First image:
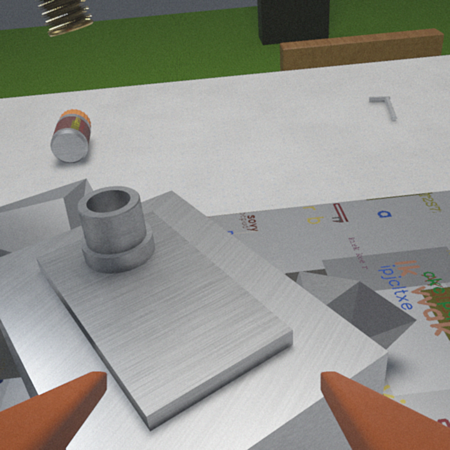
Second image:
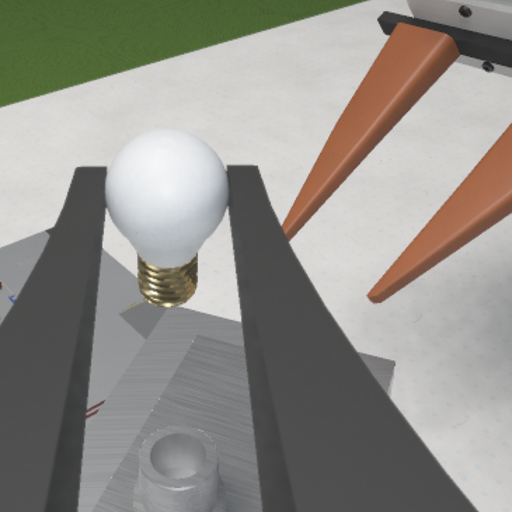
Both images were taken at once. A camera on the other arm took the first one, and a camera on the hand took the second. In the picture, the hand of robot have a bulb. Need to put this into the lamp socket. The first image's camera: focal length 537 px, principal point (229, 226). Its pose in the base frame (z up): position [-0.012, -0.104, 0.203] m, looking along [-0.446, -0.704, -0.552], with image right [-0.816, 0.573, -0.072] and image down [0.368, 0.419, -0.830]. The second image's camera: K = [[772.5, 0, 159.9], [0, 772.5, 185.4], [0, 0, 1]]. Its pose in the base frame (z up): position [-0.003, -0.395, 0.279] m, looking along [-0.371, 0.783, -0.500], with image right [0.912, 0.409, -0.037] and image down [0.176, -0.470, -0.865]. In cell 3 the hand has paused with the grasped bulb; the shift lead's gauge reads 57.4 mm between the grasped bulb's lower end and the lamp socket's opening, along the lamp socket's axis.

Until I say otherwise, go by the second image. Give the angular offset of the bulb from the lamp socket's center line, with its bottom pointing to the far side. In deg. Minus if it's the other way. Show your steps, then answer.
Bottom at (167, 285)
30 mm back along its center line: (166, 191)
If it were straight, that would be at (163, 174)
The difference has a component of 14.5 px to the near side
At about 2.35 px/mm, that's 14.5 / 2.35 = 6.2 mm
Its top leans asin(6.2 / 30) = 12° that way, so its bottom points to the far side
=> 12
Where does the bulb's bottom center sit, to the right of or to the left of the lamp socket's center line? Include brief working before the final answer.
Bottom at (167, 285), lamp socket at (178, 455)
Gap along the axis ≈ 57.4 mm
Pushed straight in, it lands at (174, 455)
Its miss has a component of 3.6 px left
Scale that way ≈ 3.69 px/mm
Offset = 3.6 / 3.69 = 1.0 mm
=> left
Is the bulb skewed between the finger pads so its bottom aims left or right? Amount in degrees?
0°
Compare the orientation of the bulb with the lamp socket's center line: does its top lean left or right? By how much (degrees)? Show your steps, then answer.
Bottom at (167, 285)
30 mm back along its center line: (166, 191)
If it were straight, that would be at (163, 174)
The difference has a component of 3.0 px right
At about 4.73 px/mm, that's 3.0 / 4.73 = 0.6 mm
Its top leans asin(0.6 / 30) = 1° that way, so its bottom points left
=> right, 1°
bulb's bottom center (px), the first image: (71, 29)
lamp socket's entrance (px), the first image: (108, 200)
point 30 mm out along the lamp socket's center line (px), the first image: (89, 119)
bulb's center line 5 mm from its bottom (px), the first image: (64, 11)
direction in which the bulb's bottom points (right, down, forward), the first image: [0.26, 0.85, 0.46]
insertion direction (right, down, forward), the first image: [0.07, 0.83, 0.55]
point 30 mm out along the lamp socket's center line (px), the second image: (175, 373)
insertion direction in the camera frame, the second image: [0.04, 0.87, 0.50]
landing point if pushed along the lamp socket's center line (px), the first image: (110, 199)
